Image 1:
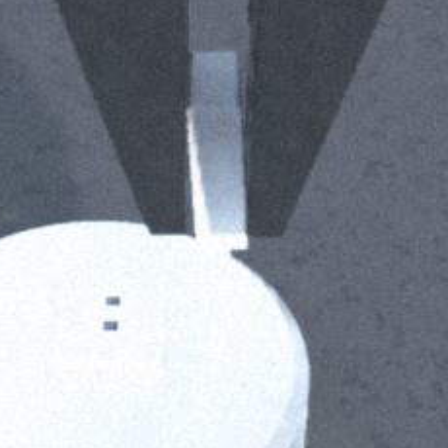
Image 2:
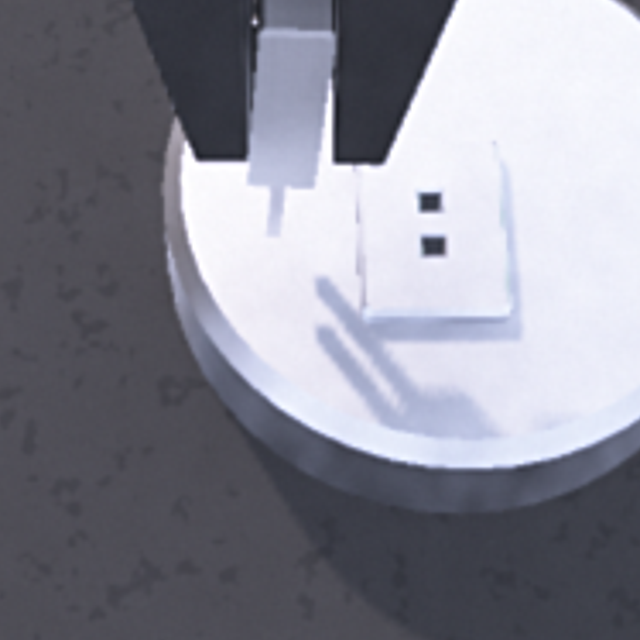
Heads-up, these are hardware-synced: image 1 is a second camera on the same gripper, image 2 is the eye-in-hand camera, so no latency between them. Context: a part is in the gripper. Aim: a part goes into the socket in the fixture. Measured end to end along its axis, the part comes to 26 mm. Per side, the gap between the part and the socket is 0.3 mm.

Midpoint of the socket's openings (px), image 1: [111, 311]
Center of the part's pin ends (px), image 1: [225, 286]
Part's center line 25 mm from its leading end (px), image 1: [214, 87]
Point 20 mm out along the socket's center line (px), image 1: [103, 152]
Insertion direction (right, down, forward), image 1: [-0.01, 0.80, 0.60]
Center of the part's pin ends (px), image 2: [273, 208]
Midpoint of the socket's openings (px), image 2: [432, 222]
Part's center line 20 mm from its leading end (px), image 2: [292, 40]
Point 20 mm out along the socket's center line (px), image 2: [455, 77]
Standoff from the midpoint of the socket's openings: 3.1 mm
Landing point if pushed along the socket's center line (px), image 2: [273, 228]
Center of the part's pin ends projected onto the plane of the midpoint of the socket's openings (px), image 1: [225, 308]
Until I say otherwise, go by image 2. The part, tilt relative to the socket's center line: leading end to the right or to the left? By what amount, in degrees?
Left, 2.9°
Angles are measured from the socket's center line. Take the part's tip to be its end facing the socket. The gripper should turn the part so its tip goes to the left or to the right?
So the tip goes to the right.
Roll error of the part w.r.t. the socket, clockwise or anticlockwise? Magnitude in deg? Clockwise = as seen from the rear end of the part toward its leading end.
Clockwise, 1.5°
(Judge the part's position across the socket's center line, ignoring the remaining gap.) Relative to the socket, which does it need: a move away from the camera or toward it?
away
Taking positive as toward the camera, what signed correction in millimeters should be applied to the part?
-1.6 mm
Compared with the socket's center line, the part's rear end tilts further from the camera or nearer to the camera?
Further
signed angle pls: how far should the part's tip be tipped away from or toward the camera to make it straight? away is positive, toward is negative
+4.0°
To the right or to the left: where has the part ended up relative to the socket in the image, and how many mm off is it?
To the left, 11.3 mm
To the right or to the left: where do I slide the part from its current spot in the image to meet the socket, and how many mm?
To the right, 11.3 mm
